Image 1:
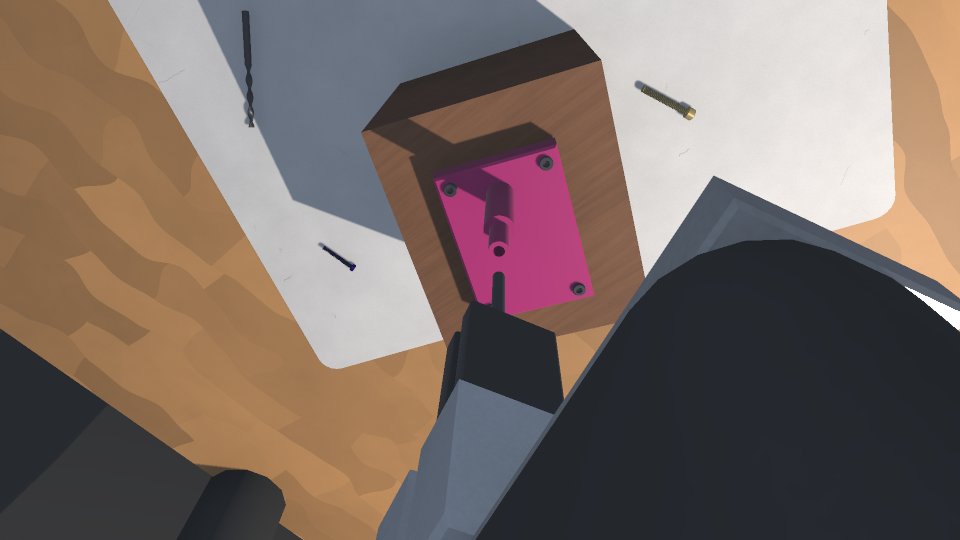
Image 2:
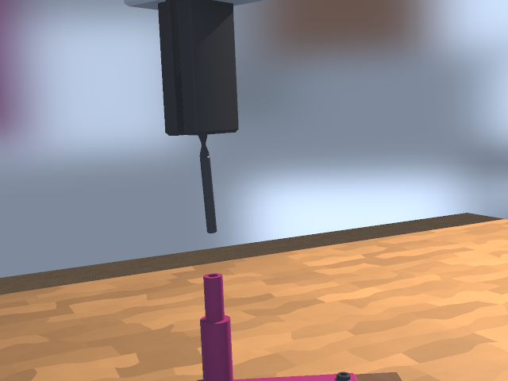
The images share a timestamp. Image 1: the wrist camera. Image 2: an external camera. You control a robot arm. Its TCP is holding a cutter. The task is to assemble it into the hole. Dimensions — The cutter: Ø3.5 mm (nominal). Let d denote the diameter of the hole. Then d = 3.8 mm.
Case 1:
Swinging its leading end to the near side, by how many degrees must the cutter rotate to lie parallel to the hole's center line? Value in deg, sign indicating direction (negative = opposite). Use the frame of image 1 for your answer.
2.7
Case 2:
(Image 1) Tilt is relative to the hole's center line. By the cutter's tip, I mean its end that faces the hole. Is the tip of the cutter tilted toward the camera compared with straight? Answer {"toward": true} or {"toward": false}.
{"toward": false}
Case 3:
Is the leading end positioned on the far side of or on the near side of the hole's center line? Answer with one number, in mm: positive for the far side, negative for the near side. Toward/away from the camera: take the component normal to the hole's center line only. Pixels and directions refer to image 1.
0.5
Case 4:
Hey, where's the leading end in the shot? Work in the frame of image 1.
(498,276)
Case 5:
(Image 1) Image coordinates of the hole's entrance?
(498,251)
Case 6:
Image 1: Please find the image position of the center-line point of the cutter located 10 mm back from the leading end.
(498,292)
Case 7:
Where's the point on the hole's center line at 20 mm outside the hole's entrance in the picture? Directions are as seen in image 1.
(498,282)
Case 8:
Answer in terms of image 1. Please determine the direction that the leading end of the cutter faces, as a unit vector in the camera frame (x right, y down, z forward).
[0.04, -0.43, 0.90]
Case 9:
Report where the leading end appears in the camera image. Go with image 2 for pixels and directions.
(212,232)
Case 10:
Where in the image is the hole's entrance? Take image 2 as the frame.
(212,275)
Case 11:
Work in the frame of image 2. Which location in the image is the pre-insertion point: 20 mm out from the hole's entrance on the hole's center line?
(210,219)
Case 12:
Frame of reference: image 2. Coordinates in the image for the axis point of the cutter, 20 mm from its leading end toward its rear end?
(206,176)
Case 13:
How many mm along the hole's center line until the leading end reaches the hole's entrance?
15.5 mm
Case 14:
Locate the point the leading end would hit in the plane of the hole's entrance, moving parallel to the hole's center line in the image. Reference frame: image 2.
(214,275)
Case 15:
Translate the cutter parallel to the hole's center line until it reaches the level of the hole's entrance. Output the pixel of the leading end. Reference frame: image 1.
(499,252)
